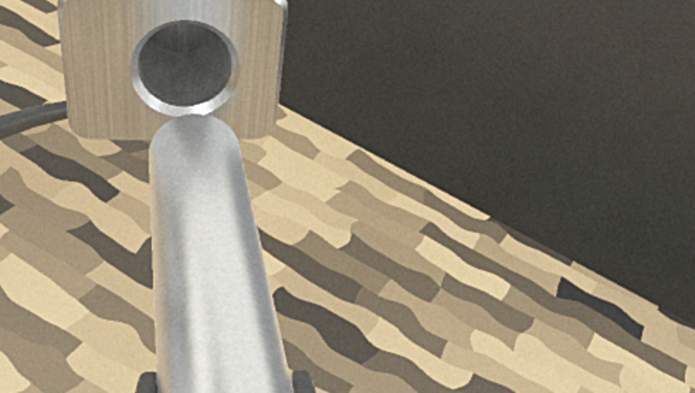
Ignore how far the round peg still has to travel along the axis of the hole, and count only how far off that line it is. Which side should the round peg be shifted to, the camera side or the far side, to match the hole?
The camera side, 17.1 mm.
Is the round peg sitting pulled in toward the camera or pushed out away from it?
Pushed out away from the camera, 17.1 mm.
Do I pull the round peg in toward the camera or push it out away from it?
Pull it in toward the camera, 17.1 mm.
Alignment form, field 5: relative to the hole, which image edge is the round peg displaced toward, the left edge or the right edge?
Right edge
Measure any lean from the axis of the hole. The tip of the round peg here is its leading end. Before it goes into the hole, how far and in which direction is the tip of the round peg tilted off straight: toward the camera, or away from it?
8.0° away from the camera
